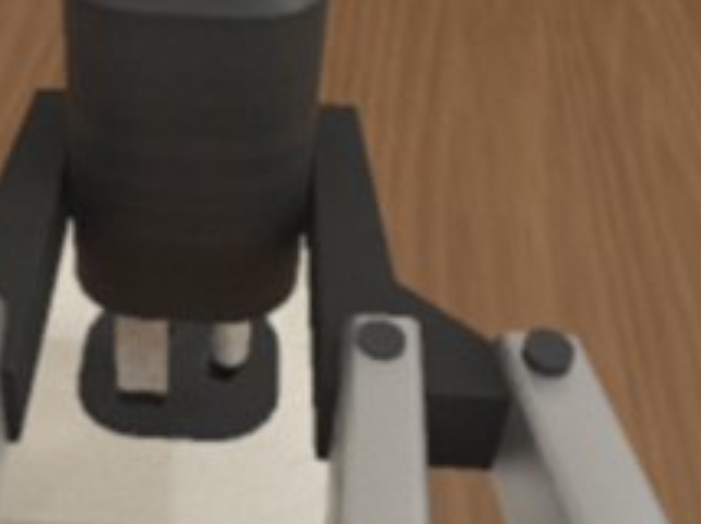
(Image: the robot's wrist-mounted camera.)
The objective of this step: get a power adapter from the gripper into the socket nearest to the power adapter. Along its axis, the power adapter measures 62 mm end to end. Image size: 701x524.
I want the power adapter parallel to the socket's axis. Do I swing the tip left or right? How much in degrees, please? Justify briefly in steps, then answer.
Tip at (185, 351)
50 mm back along its center line: (195, 37)
If it were straight, that would be at (195, 38)
The difference has a component of 0.0 px right
At about 9.17 px/mm, that's 0.0 / 9.17 = 0.0 mm
Its top leans asin(0.0 / 50) = 0° that way
=> 0 deg

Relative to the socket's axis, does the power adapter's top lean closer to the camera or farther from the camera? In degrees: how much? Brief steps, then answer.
Tip at (185, 351)
50 mm back along its center line: (195, 37)
If it were straight, that would be at (195, 38)
The difference has a component of 0.6 px farther from the camera
At about 4.96 px/mm, that's 0.6 / 4.96 = 0.1 mm
Its top leans asin(0.1 / 50) = 0° that way
=> 0 deg

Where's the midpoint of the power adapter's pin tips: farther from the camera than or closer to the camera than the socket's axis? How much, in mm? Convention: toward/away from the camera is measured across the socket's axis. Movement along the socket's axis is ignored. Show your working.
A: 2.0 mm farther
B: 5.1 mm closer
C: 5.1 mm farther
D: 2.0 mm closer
Tip at (185, 351), socket at (180, 362)
Gap along the axis ≈ 8.3 mm
Pushed straight in, it lands at (183, 391)
Its miss has a component of 29.4 px closer to the camera
Scale that way ≈ 5.72 px/mm
Offset = 29.4 / 5.72 = 5.1 mm
=> B

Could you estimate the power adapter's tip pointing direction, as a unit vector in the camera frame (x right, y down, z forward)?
[-0.04, 0.84, 0.54]
